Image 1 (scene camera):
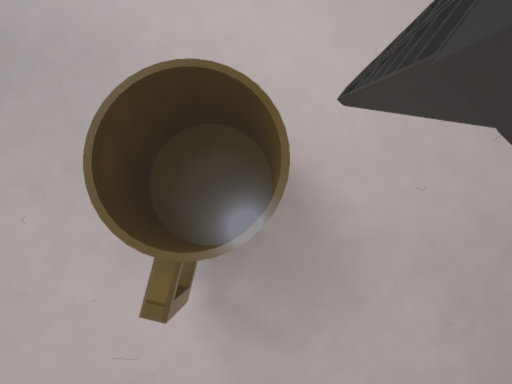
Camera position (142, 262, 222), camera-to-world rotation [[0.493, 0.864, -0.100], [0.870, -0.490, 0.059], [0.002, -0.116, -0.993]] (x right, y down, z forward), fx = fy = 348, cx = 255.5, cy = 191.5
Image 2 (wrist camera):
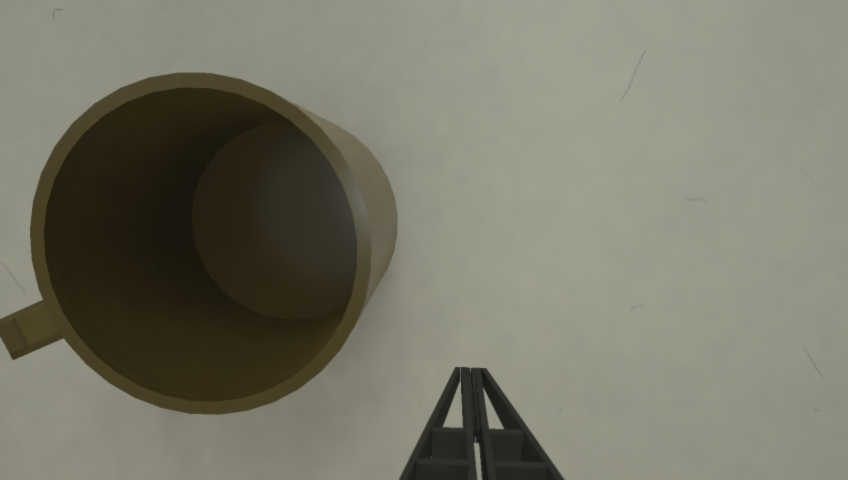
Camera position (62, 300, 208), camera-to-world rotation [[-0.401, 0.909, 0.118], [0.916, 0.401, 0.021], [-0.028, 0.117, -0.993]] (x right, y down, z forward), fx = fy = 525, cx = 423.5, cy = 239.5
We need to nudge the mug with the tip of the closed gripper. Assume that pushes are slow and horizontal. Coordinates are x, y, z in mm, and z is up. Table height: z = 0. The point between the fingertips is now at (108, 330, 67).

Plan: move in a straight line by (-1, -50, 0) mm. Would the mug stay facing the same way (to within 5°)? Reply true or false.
true

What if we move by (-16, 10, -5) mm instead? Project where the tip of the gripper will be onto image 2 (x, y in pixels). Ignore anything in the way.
(525, 333)

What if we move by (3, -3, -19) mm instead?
(455, 356)
